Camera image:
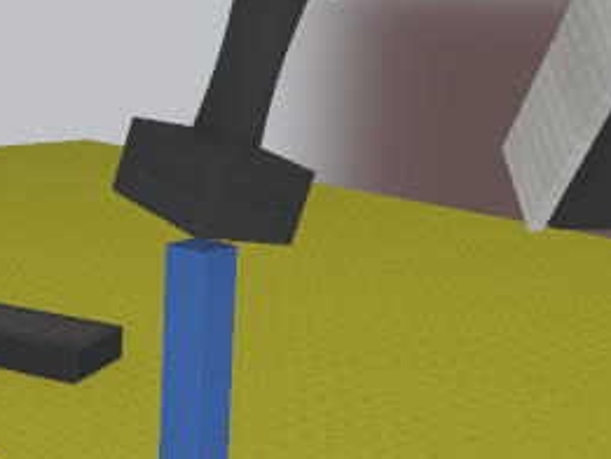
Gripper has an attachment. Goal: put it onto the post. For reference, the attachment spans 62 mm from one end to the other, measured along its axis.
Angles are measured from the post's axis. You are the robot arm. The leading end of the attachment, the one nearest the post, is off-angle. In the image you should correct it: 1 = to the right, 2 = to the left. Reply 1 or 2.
1

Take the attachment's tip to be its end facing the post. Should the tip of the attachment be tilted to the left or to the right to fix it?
The tip should be tilted to the right.

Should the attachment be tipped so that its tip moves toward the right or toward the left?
Its tip should move toward the right.
